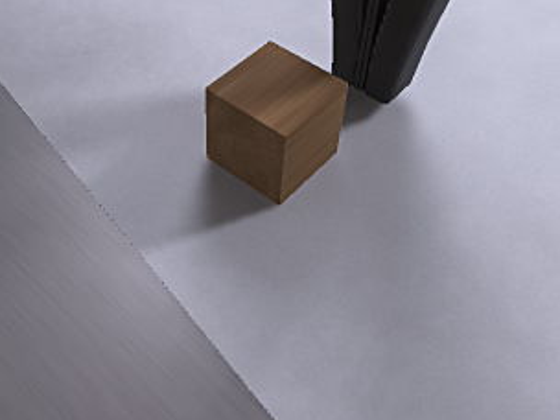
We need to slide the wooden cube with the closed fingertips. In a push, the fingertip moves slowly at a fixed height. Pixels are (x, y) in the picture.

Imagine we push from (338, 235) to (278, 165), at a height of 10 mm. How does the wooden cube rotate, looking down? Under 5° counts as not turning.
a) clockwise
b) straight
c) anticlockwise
a
